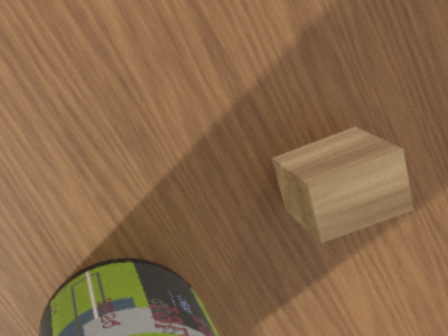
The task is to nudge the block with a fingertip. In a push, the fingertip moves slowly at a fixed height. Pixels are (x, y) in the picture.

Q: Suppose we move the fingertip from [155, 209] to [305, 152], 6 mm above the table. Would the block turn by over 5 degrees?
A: Yes.
